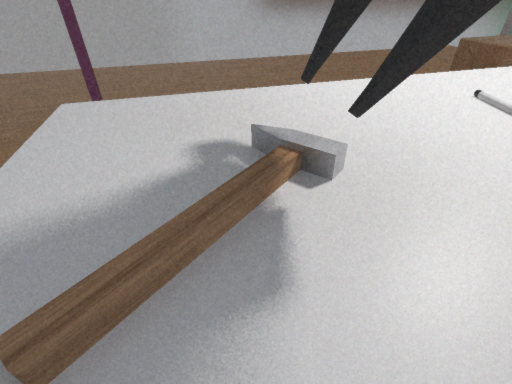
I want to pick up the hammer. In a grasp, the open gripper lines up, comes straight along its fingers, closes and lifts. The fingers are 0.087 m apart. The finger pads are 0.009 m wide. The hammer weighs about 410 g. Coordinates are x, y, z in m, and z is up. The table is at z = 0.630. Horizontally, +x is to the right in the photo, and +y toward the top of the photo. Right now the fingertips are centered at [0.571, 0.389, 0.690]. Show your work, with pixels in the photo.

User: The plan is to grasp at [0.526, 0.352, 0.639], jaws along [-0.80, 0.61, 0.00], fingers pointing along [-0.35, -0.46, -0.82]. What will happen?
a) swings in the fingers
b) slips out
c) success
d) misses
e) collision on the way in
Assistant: Open fingertips: [233, 156] and [319, 188]
Their height above the table: 0.009 m
Way in: clear.
The fingers overlap it by 0.014 m from their tips.
Width at the pads: 0.021 m
Once gripped, the pads press on it head-on.
Weight: about 410 g
Center of mass: [291, 157]
The pads can hold that.
Answer: c
